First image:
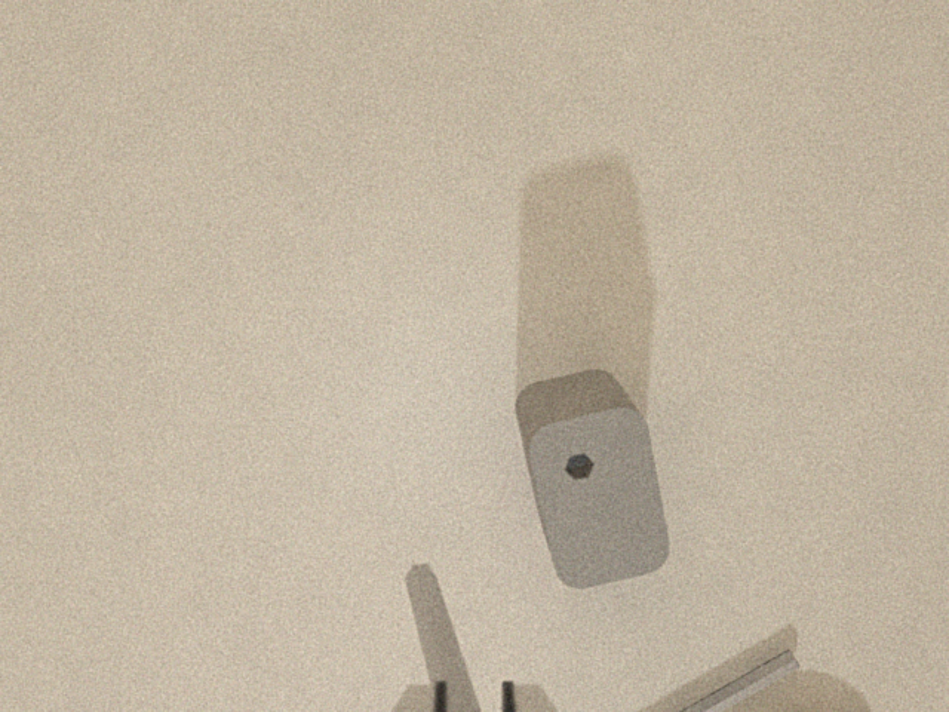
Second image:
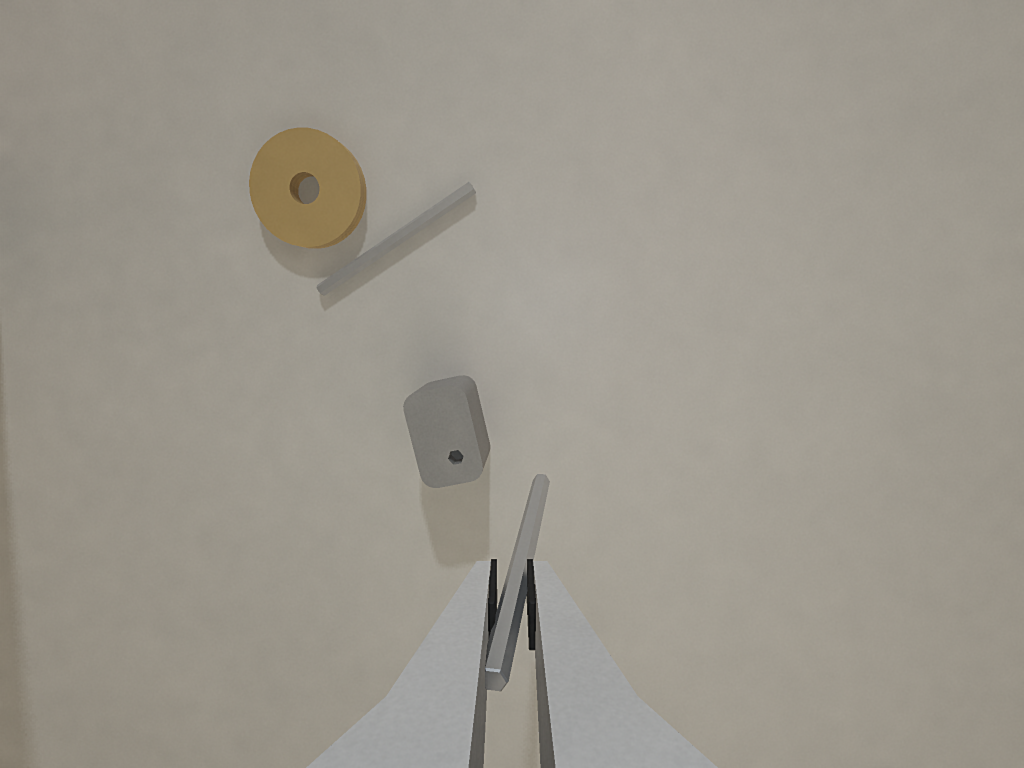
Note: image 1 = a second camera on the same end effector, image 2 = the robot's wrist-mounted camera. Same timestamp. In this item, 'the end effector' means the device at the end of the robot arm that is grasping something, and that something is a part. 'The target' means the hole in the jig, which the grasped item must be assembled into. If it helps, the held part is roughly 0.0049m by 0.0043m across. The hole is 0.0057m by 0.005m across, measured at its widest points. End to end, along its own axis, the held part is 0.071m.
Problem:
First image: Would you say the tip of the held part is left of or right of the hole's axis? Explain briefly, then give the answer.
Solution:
Tip at (420, 576), hole at (579, 466)
Gap along the axis ≈ 33.5 mm
Pushed straight in, it lands at (418, 490)
Its miss has a component of 162.2 px left
Scale that way ≈ 5.31 px/mm
Offset = 162.2 / 5.31 = 30.5 mm
Answer: left
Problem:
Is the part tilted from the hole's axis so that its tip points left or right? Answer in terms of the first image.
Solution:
left
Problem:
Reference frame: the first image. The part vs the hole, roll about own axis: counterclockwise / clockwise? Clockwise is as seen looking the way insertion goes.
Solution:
clockwise
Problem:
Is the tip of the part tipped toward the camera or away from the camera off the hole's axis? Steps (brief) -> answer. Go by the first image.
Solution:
If it were straight, the part would be seen about 28° from end-on
It's seen about 22° from end-on
Its tail end leans 28 - 22 = 6° toward the camera, so its tip points away from the camera
Answer: away
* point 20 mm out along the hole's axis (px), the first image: (599, 511)
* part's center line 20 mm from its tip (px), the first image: (436, 631)
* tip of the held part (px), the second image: (541, 480)
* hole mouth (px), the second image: (455, 457)
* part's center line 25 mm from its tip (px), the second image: (530, 526)
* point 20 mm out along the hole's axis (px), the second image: (445, 476)
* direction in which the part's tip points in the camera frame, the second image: [0.16, -0.27, 0.95]
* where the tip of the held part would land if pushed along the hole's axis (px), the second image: (542, 447)
